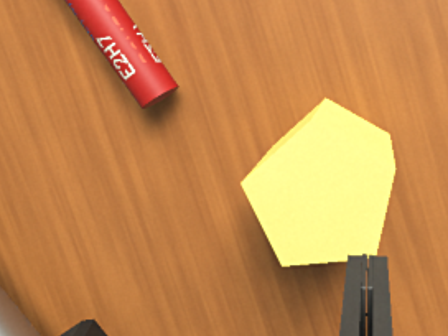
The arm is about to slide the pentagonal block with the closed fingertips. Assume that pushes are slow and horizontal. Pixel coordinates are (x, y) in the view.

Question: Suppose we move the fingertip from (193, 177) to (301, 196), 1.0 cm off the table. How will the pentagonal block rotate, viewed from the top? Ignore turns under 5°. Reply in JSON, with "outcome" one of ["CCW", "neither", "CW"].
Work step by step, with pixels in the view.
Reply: In the view, it goes mostly right.
The center of mass is at (327, 176). Projected to the push's height, it's at (330, 166).
The push's line passes below the center of mass.
Pushing right, below the center of mass, turns it counterclockwise.
Answer: {"outcome": "CCW"}
